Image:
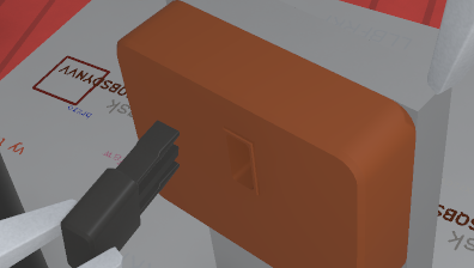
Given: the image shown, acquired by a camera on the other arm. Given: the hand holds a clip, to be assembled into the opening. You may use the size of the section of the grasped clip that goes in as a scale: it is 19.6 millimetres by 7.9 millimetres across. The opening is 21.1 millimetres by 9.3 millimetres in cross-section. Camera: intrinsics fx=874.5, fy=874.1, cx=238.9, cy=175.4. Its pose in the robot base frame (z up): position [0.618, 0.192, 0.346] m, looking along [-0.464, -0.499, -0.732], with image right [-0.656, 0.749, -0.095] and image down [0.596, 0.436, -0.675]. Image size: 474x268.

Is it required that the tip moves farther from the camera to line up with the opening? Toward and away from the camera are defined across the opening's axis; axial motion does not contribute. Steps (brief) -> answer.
Tip at x=168, y=144, opening at x=240, y=162
Gap along the axis ≈ 18.1 mm
Pushed straight in, it lands at x=209, y=109
Its miss has a component of 11.3 px closer to the camera
Scale that way ≈ 1.55 px/mm
Offset = 11.3 / 1.55 = 7.3 mm
Answer: yes
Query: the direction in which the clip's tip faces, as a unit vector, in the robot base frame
[-0.98, -0.18, 0.03]
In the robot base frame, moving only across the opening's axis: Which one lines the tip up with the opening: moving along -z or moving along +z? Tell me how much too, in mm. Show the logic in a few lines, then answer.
Move down in the image ≈ 18.6 mm, along [0.00, 0.80, -0.60]
Move farther from the camera ≈ 7.3 mm, along [0.00, -0.60, -0.80]
z: 18.6 × -0.6 + 7.3 × -0.8 = -17.0 mm
Answer: -z, 17.0 mm
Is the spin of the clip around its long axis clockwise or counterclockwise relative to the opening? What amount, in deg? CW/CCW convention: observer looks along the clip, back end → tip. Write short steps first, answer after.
Across its tip, its midline runs from x=157, y=138 to x=179, y=150
Matched to the opening, that would run from x=157, y=140 to x=179, y=148
So it's rolled about 12° clockwise
Answer: clockwise, 12°
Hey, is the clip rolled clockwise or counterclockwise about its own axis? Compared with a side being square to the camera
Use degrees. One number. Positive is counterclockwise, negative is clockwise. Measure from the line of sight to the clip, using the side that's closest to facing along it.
23
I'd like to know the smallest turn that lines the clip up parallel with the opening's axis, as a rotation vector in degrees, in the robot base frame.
[0, -2, -10]
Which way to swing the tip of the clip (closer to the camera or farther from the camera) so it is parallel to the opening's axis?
closer
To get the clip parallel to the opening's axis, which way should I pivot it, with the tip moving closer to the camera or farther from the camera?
closer
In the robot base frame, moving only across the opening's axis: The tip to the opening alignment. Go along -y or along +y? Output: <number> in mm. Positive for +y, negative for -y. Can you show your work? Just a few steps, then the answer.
Move down in the image ≈ 18.6 mm, along [0.00, 0.80, -0.60]
Move farther from the camera ≈ 7.3 mm, along [0.00, -0.60, -0.80]
y: 18.6 × 0.8 + 7.3 × -0.6 = 10.5 mm
Answer: 10.5
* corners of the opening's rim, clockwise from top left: x=225, y=132, x=248, y=145, x=254, y=191, x=232, y=178
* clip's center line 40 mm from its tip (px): x=87, y=241
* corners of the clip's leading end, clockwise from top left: x=156, y=119, x=179, y=131, x=179, y=167, x=157, y=156
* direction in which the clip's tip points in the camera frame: [0.51, -0.68, 0.52]
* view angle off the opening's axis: 62°
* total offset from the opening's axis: 20.0 mm
